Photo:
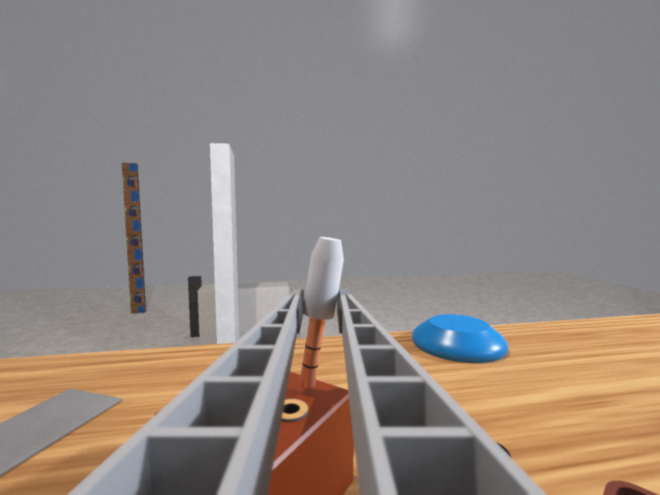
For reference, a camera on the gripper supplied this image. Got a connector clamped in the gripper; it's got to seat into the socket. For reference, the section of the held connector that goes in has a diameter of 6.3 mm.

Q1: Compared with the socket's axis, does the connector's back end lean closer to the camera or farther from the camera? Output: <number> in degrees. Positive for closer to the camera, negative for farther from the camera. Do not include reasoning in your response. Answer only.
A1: +1.2

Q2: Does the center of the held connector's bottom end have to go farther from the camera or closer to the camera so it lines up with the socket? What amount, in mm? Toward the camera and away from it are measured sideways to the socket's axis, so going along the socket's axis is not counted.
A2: 13 mm closer

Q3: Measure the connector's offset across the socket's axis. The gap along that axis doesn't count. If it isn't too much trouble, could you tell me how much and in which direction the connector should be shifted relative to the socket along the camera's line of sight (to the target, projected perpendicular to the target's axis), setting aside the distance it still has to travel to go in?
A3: 13 mm toward the camera

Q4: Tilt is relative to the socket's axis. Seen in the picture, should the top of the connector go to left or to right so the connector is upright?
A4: left

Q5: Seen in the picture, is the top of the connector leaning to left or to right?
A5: right

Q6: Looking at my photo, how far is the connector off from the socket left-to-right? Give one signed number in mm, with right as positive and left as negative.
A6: +6 mm

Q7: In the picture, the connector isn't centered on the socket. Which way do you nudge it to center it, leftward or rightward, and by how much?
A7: Leftward, 6 mm

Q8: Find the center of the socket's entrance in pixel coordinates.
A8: (290, 408)

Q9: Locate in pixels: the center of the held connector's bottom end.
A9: (306, 386)

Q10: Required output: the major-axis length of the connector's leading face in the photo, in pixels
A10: 11

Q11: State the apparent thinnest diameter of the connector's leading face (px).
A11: 6

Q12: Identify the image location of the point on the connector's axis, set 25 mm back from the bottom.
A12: (316, 326)

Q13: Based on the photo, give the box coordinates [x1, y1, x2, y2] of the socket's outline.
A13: [280, 403, 300, 414]

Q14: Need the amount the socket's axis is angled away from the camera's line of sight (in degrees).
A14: 59.0

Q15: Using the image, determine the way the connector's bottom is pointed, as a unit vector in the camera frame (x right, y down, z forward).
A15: [-0.16, 0.98, 0.11]

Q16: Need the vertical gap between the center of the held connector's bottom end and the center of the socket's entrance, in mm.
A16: 2

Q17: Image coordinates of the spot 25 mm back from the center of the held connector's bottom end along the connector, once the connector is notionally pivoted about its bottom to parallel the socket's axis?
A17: (306, 325)

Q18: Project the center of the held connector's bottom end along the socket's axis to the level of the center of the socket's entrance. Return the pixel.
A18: (306, 389)
